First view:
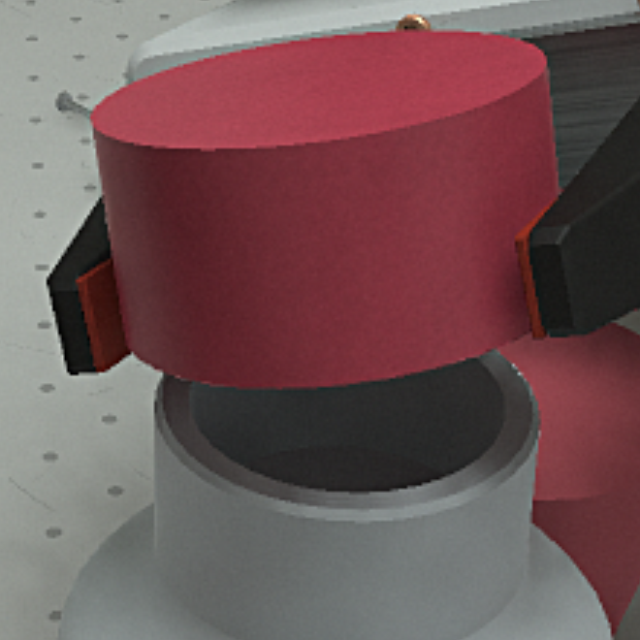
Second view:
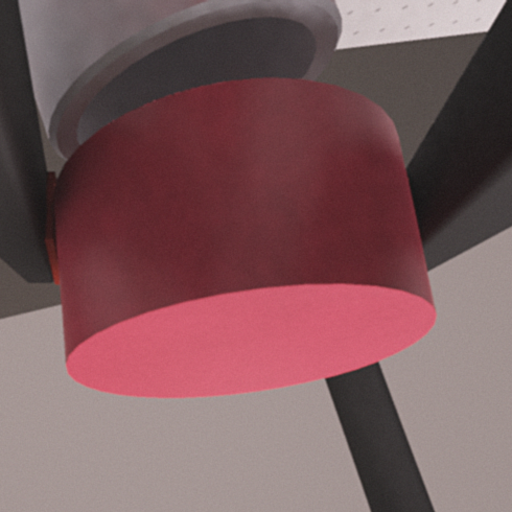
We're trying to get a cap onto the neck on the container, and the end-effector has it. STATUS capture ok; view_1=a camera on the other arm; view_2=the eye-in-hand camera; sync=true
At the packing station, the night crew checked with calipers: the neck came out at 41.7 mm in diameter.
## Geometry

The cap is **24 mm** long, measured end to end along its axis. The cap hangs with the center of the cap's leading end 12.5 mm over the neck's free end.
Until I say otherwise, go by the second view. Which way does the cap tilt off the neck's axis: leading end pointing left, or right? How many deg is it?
Right, 10°
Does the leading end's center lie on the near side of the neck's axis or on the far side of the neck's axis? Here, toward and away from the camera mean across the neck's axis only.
Far side
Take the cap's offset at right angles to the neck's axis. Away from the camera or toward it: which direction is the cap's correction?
Toward the camera.
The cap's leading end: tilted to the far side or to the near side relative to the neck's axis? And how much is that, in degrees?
Far side, 12°
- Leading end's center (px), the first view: (345, 307)
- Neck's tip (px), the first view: (346, 398)
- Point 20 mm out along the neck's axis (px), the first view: (354, 238)
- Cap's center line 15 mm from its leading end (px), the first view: (327, 170)
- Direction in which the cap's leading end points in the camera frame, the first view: [0.14, 0.95, 0.29]
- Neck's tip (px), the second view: (195, 100)
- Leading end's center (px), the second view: (221, 188)
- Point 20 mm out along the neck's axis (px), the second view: (242, 234)
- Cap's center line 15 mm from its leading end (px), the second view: (235, 289)
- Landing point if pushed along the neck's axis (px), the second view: (192, 106)
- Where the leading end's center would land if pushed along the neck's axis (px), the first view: (340, 406)
